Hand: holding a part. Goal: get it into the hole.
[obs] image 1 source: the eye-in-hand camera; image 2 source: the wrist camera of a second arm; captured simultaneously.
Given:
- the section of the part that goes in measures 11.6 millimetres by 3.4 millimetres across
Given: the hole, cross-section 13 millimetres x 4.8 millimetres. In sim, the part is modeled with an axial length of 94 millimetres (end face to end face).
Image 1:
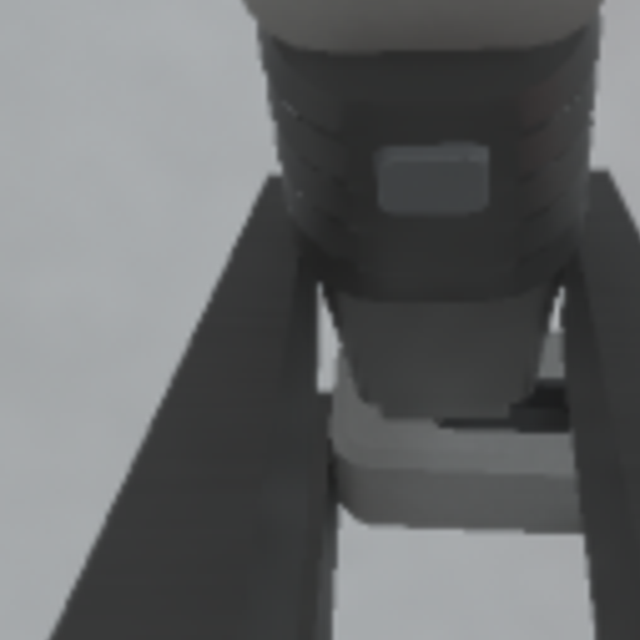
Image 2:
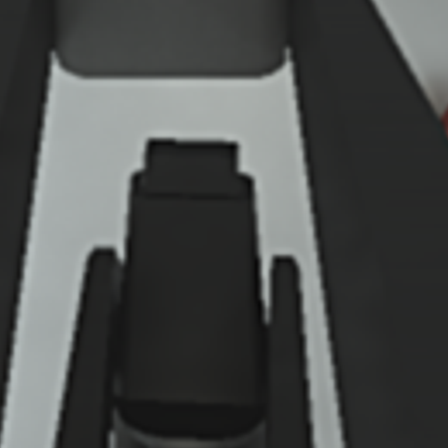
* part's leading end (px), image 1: [446, 402]
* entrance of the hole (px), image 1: [504, 403]
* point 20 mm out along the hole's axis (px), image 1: [507, 303]
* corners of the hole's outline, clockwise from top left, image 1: [436, 377], [573, 383], [572, 429], [434, 423]
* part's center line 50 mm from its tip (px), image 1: [433, 107]
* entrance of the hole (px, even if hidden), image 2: [148, 52]
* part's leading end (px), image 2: [192, 147]
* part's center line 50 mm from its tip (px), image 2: [192, 436]
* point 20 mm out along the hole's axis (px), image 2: [150, 179]
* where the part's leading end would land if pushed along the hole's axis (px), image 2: [192, 79]
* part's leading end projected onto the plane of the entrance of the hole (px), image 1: [447, 450]

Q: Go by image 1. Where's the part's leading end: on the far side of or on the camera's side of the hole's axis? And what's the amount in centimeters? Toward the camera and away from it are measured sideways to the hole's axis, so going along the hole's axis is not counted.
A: camera's side, 0.49 cm

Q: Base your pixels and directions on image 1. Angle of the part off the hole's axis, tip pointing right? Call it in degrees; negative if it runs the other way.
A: 0

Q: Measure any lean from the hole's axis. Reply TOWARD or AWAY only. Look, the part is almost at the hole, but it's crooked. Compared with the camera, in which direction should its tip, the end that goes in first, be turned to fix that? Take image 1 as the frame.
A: TOWARD

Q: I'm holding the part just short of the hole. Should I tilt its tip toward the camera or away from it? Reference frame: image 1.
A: Toward the camera.

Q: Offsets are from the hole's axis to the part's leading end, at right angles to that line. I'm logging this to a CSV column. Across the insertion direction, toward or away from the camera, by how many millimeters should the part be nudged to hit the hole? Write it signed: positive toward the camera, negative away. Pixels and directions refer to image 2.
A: -5.0

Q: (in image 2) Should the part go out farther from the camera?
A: Yes
